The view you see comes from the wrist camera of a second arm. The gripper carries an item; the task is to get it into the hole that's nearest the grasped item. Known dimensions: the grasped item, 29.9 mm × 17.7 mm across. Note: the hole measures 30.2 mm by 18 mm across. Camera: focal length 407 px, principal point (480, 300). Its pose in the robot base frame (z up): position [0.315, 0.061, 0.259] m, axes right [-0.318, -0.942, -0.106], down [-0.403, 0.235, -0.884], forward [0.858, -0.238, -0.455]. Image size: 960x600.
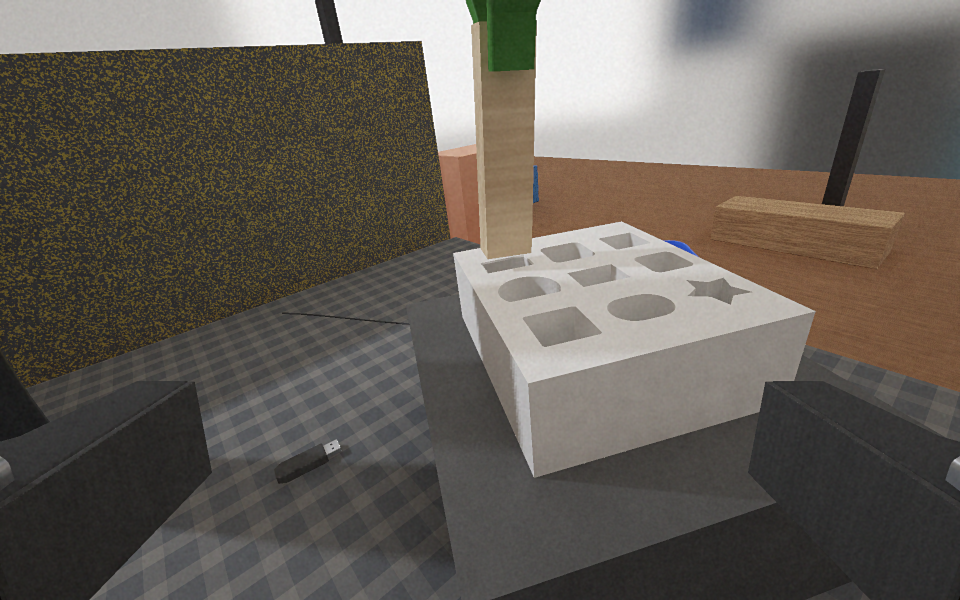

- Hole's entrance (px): (506, 263)
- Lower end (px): (505, 251)
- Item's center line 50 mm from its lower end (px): (504, 174)

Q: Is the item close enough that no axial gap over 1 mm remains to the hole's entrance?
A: No
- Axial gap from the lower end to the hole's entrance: 9 mm
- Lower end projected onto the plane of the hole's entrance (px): (506, 263)
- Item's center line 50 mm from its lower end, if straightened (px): (499, 174)

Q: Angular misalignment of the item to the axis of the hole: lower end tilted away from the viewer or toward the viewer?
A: Away

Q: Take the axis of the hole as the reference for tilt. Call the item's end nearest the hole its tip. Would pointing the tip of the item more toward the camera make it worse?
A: No

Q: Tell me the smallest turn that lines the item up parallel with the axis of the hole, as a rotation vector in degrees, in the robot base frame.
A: [-3, 4, 0]

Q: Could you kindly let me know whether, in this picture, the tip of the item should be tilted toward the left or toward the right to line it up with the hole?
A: The tip should be tilted toward the right.

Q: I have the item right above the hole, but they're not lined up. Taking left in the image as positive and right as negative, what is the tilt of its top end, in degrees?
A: -3.8°

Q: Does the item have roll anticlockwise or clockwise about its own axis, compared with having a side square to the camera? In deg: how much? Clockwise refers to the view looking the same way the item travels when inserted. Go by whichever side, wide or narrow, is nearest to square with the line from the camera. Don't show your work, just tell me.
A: Anticlockwise, 17.1 degrees

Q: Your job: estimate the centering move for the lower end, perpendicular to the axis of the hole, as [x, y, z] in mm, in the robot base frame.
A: [0.0, -0.1, 0.0]

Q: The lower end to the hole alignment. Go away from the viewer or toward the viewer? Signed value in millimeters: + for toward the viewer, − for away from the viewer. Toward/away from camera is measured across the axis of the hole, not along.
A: 0
